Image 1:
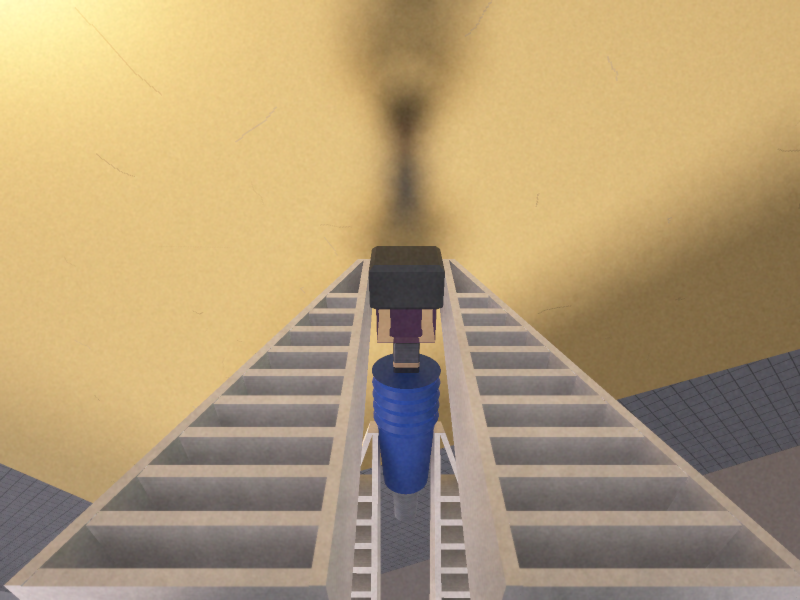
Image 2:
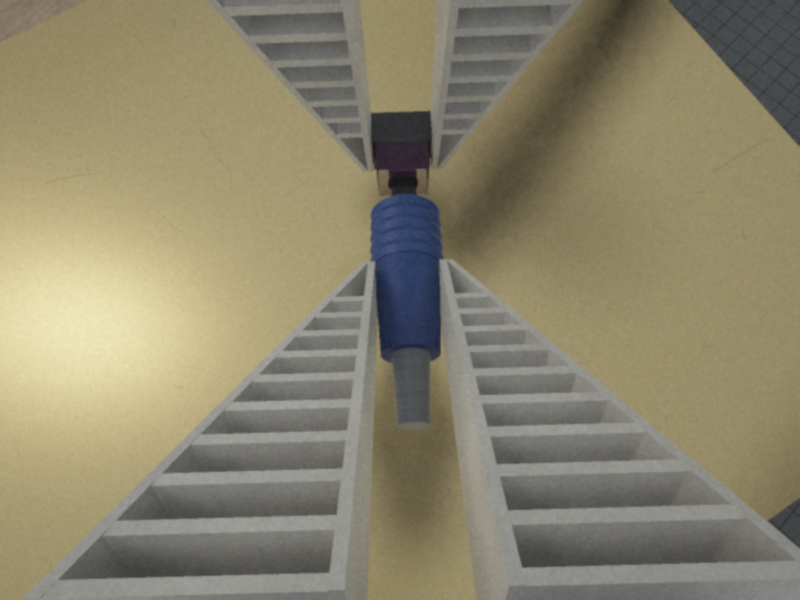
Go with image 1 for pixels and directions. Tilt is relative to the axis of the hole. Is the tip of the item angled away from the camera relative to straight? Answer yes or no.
yes
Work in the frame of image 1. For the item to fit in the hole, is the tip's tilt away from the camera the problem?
Yes
